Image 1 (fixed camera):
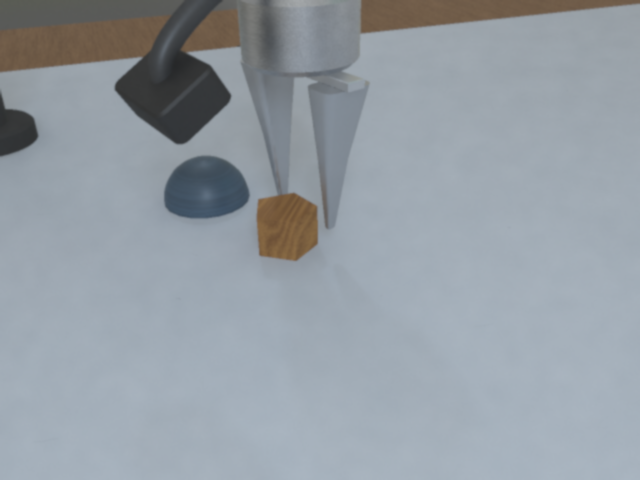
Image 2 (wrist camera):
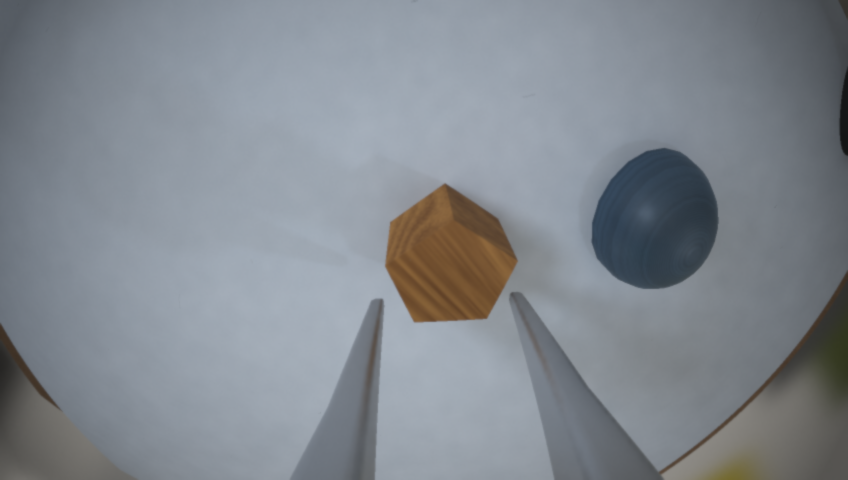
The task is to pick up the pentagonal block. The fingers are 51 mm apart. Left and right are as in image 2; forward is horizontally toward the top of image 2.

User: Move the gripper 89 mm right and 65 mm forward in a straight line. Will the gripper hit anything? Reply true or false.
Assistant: true
